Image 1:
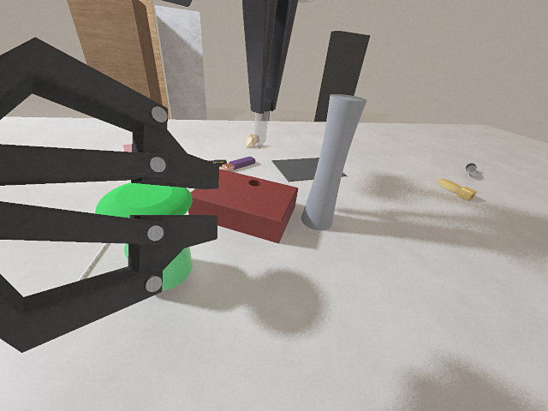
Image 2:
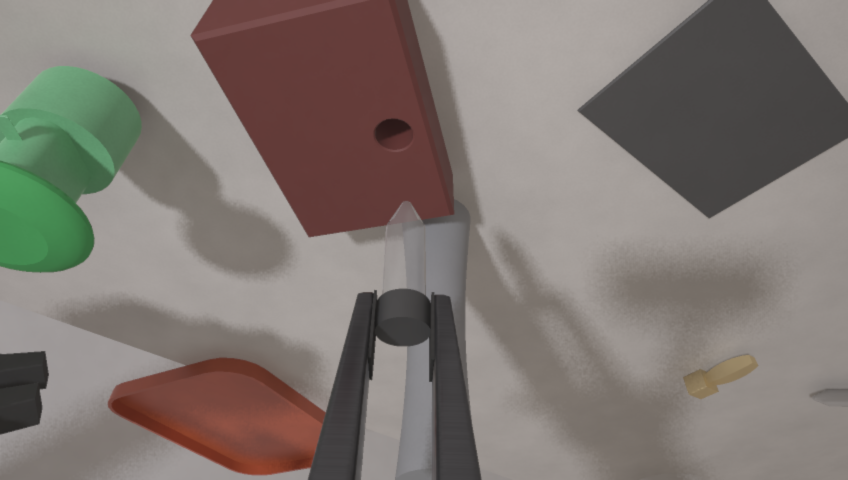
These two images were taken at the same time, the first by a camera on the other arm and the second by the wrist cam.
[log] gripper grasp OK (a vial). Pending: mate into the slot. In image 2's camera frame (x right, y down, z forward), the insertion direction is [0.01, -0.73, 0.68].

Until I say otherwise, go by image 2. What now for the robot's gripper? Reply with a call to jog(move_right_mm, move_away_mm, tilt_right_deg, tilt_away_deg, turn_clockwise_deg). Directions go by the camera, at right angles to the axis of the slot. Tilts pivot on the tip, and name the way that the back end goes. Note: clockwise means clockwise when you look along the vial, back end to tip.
jog(-5.4, 1.7, -1, -1, 0)
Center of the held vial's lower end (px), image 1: (259, 148)
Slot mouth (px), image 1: (255, 182)
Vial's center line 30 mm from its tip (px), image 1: (261, 116)
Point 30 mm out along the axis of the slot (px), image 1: (256, 155)
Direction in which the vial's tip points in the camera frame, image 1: [-0.11, 0.82, 0.56]
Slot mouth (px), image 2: (394, 135)
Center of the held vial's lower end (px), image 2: (406, 204)
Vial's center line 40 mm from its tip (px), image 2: (403, 317)
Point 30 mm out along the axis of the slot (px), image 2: (389, 194)
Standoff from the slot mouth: 35.5 mm
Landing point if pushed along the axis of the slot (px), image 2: (410, 132)
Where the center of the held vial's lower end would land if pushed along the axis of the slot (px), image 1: (257, 180)

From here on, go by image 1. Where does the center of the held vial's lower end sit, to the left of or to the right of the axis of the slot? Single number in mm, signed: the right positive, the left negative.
2.0

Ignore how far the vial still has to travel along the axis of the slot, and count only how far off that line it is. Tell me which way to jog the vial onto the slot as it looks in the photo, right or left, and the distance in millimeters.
Left, 2.0 millimeters
